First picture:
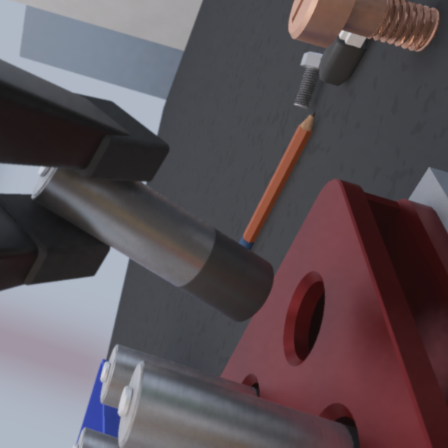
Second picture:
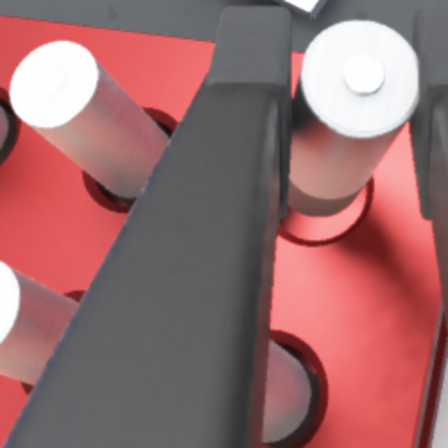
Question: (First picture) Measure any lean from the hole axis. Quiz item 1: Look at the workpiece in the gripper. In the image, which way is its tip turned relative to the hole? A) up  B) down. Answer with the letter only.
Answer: B

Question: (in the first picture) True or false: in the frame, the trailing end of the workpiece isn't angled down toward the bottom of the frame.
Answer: True

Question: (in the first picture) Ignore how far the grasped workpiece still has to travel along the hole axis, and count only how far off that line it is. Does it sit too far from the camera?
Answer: No.

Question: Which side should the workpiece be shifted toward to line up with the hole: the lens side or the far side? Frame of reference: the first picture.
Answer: the far side

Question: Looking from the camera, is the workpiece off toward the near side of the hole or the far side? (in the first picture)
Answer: Near side

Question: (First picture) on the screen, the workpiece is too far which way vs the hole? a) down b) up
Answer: b

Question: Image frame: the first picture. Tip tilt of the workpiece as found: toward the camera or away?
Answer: As found, the tip is tilted 14.1° away from the camera.

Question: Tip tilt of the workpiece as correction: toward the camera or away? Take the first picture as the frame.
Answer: As correction, the tip should be tilted 14.1° toward the camera.

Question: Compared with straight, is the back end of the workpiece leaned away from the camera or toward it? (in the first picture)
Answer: Toward the camera
